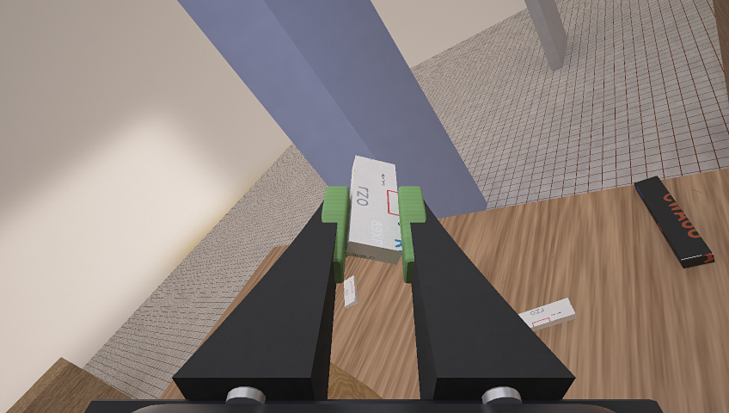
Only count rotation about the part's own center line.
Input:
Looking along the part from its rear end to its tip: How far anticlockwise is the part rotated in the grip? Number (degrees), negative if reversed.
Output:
-15

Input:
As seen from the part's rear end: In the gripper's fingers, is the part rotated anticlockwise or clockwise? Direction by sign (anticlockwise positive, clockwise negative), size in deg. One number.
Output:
-15

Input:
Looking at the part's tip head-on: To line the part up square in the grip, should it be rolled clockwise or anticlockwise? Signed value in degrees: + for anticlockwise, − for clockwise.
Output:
-15

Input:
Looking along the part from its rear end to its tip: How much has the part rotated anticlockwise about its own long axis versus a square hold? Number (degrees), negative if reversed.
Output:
-15
